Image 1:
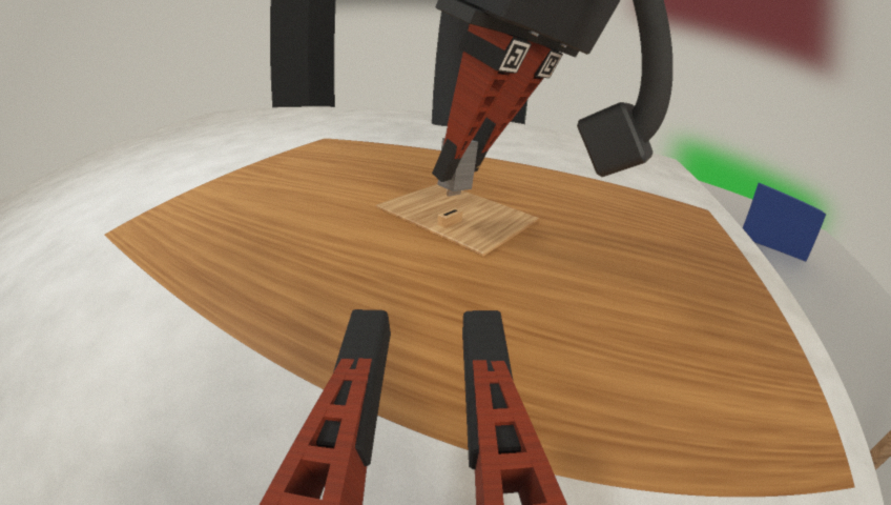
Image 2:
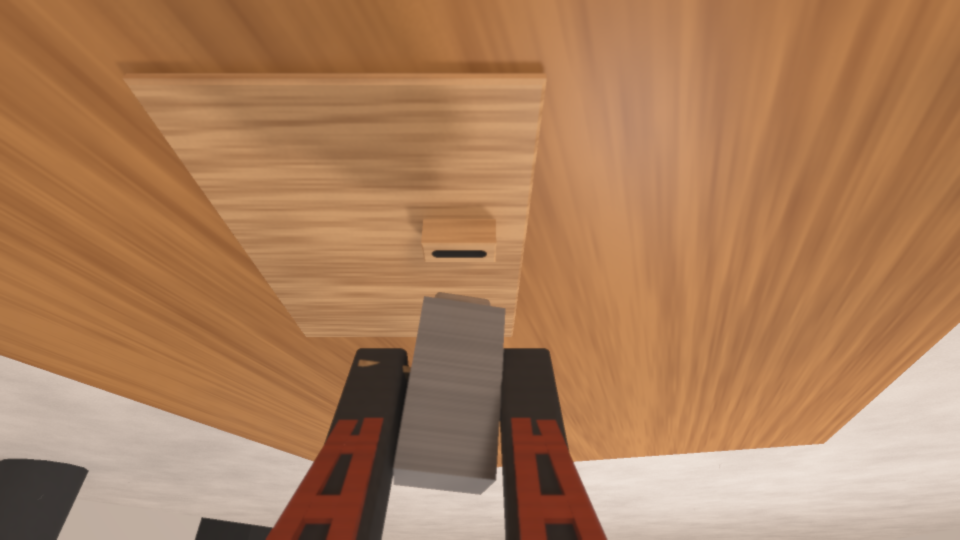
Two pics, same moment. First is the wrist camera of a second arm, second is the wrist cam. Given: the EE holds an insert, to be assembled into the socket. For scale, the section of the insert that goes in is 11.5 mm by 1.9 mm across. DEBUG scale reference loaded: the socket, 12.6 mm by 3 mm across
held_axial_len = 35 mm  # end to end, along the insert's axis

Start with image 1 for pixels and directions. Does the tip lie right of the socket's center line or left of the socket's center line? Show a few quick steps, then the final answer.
Tip at [453, 195], socket at [450, 212]
Gap along the axis ≈ 13.0 mm
Pushed straight in, it lands at [452, 214]
Its miss has a component of 1.8 px right
Scale that way ≈ 1.56 px/mm
Offset = 1.8 / 1.56 = 1.2 mm
Final answer: Right
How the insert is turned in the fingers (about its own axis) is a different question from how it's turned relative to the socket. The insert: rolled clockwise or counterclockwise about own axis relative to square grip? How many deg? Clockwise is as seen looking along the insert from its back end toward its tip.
Clockwise, 9°
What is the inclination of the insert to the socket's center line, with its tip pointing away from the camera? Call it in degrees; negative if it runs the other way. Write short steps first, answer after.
Tip at [453, 195]
10 mm back along its center line: [455, 179]
If it were straight, that would be at [454, 179]
The difference has a component of 0.3 px away from the camera
At about 0.51 px/mm, that's 0.3 / 0.51 = 0.6 mm
Its back end leans asin(0.6 / 10) = 3° that way, so its tip points toward the camera
Final answer: -3
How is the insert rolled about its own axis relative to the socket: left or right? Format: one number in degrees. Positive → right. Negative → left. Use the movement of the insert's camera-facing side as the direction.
-9
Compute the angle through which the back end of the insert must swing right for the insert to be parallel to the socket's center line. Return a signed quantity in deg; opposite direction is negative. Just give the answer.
-3
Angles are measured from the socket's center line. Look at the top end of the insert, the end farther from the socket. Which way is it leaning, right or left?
Right
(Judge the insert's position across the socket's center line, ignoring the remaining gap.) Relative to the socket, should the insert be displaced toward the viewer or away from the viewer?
Away from the viewer
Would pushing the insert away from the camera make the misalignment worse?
No
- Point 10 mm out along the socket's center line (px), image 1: [451, 198]
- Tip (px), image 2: [463, 297]
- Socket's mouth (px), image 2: [459, 254]
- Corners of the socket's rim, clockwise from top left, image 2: [431, 250], [486, 250], [486, 258], [432, 258]
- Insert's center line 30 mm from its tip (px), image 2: [444, 451]
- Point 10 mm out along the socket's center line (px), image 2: [458, 291]
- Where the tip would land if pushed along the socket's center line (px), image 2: [464, 247]
